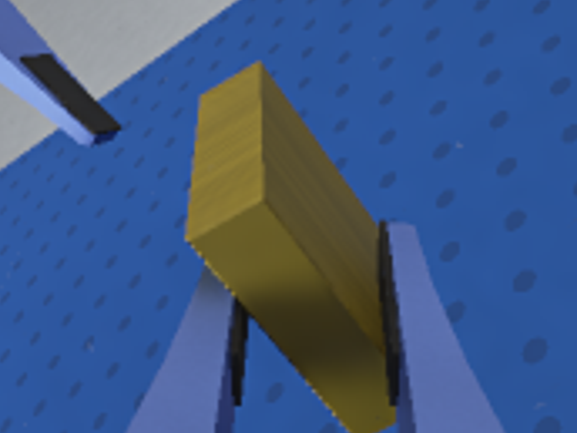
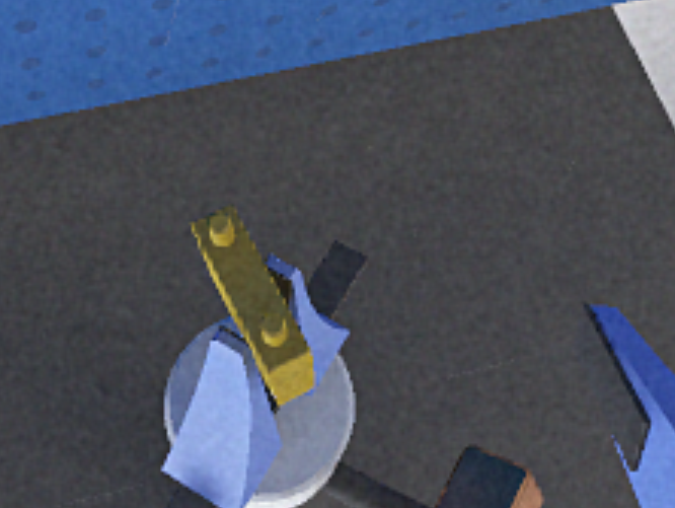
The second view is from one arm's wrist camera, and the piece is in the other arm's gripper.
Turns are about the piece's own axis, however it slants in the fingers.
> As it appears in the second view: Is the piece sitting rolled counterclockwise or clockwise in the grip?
Clockwise

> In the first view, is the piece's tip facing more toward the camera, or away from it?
Away

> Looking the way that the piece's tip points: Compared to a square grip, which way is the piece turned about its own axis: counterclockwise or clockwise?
Counterclockwise
